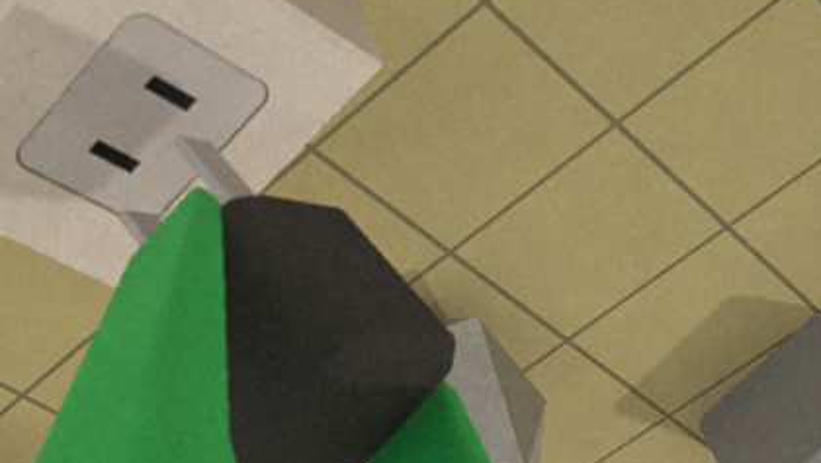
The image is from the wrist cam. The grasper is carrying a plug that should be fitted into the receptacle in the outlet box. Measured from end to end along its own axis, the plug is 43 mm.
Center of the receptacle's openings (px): (142, 125)
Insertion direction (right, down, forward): [-0.15, -0.65, 0.74]
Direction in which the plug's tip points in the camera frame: [-0.56, -0.68, 0.48]
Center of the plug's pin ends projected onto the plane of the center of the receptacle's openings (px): (154, 126)
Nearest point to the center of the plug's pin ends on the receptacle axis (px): (149, 176)
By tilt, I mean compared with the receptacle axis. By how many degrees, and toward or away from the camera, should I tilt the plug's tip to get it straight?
14 degrees, away from the camera.
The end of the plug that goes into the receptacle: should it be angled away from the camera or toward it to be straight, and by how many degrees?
Away from the camera, 14°
